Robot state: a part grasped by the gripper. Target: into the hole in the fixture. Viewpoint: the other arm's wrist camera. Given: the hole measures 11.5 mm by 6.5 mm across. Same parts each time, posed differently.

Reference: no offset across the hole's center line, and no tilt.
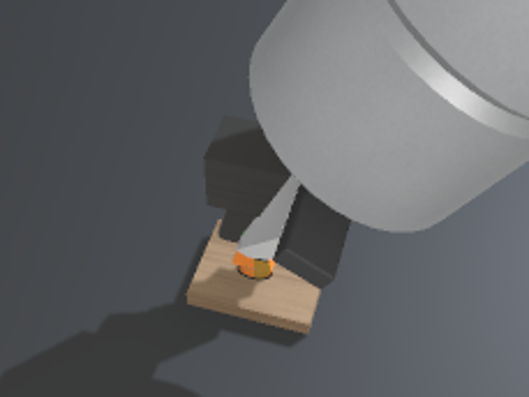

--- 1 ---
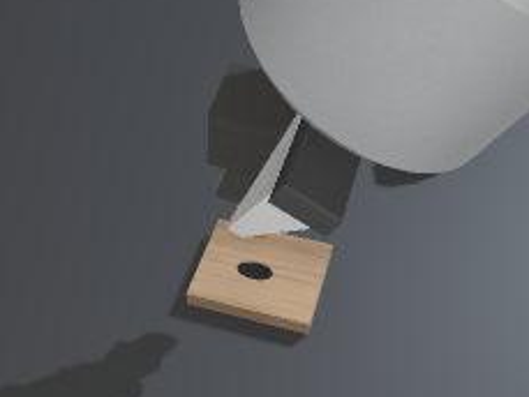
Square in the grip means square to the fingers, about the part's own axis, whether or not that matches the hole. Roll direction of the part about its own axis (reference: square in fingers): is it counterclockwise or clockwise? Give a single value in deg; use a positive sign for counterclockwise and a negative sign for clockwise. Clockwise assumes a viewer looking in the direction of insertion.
0
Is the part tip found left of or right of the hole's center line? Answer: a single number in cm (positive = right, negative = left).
-0.07
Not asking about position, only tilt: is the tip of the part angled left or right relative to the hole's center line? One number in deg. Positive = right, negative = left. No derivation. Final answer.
-3
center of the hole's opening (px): (254, 270)
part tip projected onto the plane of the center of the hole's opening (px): (252, 275)
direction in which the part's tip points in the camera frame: [-0.05, 0.50, 0.86]

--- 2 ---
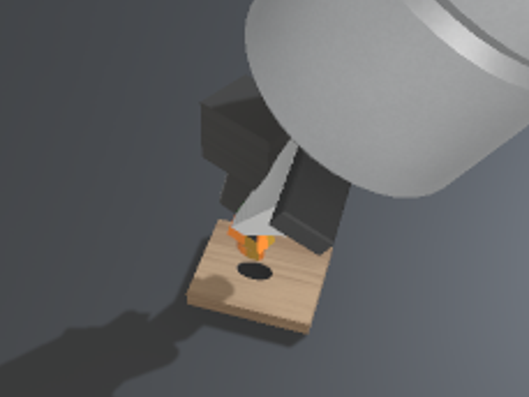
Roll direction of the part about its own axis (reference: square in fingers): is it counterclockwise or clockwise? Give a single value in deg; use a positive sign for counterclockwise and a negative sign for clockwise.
-25
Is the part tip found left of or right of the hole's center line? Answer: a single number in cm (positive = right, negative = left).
-0.14
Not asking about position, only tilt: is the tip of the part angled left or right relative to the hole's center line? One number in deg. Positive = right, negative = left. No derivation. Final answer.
-1
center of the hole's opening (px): (254, 270)
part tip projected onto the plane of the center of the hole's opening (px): (250, 269)
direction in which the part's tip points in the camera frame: [-0.02, 0.66, 0.75]

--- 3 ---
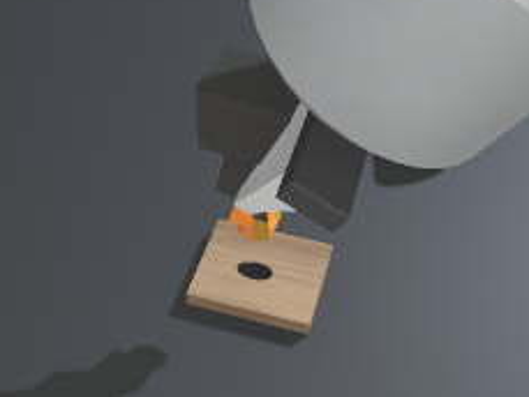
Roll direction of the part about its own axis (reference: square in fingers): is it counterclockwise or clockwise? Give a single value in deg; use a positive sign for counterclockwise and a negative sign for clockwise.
-7
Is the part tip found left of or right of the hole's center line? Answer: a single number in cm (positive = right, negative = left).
-0.02
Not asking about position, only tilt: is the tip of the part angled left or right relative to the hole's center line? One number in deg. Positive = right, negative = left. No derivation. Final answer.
0
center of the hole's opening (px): (254, 270)
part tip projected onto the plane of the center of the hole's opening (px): (253, 283)
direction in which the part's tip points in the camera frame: [0.01, 0.60, 0.80]

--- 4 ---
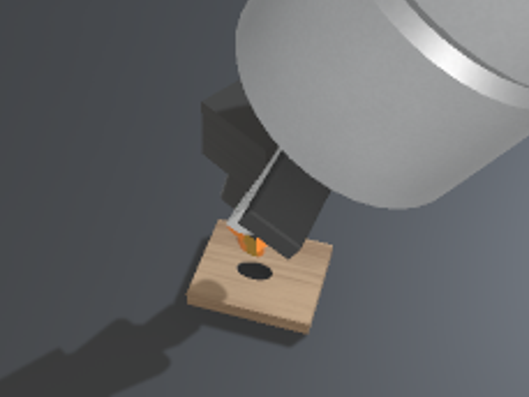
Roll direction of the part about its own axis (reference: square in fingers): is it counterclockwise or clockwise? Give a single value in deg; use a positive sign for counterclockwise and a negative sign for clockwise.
-23
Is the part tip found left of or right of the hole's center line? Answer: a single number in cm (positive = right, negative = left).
-0.14
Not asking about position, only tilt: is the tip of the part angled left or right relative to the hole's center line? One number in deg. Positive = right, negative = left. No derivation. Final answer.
-2
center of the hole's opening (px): (254, 270)
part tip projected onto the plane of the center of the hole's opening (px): (250, 269)
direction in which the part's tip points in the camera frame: [-0.02, 0.60, 0.80]

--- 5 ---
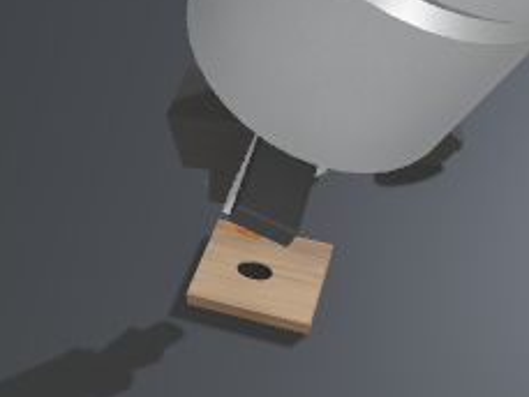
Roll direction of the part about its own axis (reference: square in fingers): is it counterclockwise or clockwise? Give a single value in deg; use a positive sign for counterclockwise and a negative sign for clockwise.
0
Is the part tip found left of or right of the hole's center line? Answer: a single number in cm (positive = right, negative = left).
-0.02
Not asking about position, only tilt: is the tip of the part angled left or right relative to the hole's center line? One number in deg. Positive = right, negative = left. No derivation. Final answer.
+8
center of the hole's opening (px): (254, 270)
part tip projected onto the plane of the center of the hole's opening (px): (253, 270)
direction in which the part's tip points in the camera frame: [0.16, 0.55, 0.82]

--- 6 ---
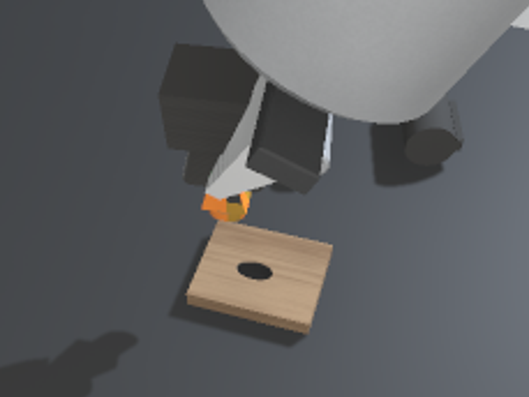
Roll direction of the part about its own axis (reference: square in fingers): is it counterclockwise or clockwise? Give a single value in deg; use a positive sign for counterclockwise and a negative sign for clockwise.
0
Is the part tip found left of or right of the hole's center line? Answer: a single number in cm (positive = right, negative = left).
-0.83
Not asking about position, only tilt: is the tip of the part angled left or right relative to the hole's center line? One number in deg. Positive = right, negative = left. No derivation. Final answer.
+1
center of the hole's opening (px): (254, 270)
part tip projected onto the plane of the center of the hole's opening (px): (228, 267)
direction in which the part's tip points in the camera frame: [0.03, 0.53, 0.85]
